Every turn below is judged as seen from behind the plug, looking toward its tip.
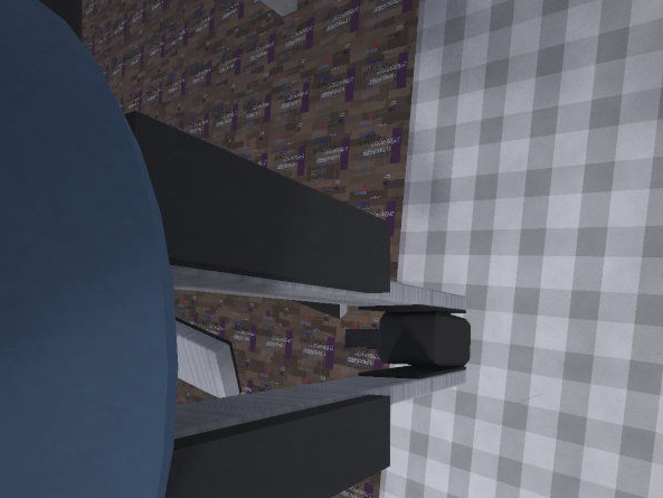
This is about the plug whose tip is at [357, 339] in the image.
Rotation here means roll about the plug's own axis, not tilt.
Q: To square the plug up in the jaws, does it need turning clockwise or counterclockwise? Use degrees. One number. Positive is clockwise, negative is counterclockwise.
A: -5
